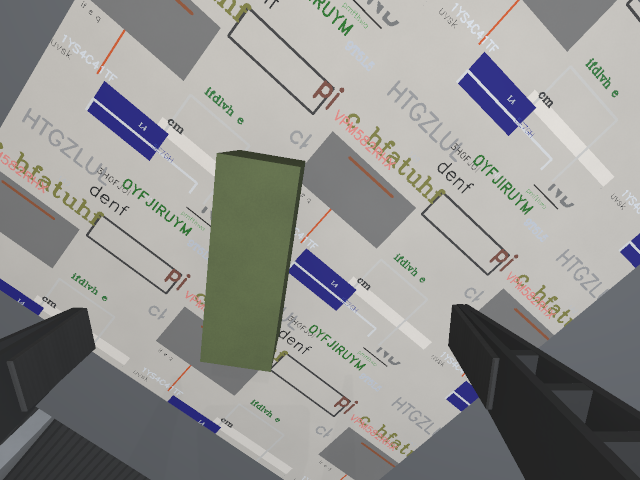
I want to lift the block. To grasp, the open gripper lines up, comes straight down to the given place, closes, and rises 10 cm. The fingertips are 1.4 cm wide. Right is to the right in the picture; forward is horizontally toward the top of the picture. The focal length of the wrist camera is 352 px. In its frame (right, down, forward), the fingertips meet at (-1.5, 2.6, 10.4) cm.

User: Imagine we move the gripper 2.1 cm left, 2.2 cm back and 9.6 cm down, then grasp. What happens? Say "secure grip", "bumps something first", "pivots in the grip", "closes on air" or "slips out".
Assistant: secure grip
